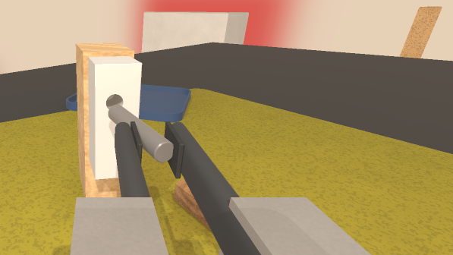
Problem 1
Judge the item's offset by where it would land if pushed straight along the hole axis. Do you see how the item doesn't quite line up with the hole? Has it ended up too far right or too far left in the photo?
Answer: It's ended up too far left.
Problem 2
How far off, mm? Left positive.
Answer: 1 mm
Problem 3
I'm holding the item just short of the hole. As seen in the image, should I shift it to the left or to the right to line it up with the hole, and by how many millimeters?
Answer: To the right, 1 mm
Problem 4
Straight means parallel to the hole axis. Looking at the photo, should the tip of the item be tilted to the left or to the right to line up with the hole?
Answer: To the right.
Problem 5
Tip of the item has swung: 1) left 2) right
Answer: 1
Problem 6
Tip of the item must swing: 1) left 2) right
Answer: 2
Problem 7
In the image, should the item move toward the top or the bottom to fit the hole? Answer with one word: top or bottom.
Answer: top
